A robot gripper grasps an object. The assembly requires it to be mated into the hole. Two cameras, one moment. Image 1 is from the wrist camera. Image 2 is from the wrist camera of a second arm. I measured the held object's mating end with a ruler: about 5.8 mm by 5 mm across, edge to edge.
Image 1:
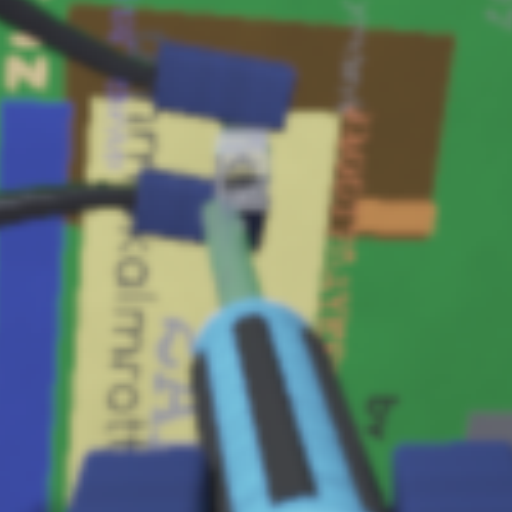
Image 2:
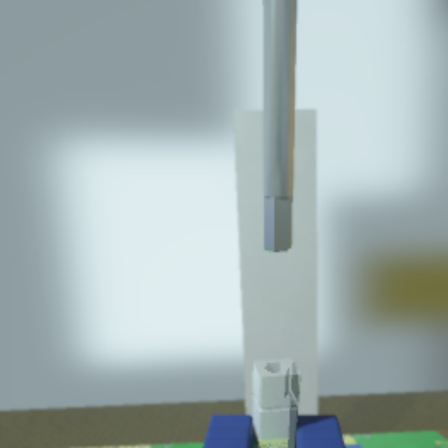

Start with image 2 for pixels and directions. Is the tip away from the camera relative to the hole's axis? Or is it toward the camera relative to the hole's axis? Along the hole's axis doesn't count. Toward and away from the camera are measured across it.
Toward
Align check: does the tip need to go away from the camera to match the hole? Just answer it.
Yes
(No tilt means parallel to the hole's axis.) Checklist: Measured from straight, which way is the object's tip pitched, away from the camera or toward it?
The tip is pitched 5.5° toward the camera.
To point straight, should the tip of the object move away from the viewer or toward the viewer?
away
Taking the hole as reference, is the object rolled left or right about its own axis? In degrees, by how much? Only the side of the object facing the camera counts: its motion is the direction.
Hard to tell from this view: probably between 5.0° left and 23.0° right. I'd look again from closer, or from another side.
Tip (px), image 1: [219, 215]
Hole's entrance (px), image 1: [242, 181]
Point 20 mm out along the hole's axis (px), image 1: [238, 211]
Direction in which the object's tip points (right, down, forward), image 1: [-0.11, -0.40, 0.91]
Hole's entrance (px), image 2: [276, 367]
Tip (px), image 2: [277, 250]
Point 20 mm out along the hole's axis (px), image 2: [279, 282]
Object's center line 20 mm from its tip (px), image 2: [278, 136]
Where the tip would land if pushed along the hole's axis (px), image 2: [273, 372]
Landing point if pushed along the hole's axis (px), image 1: [225, 173]
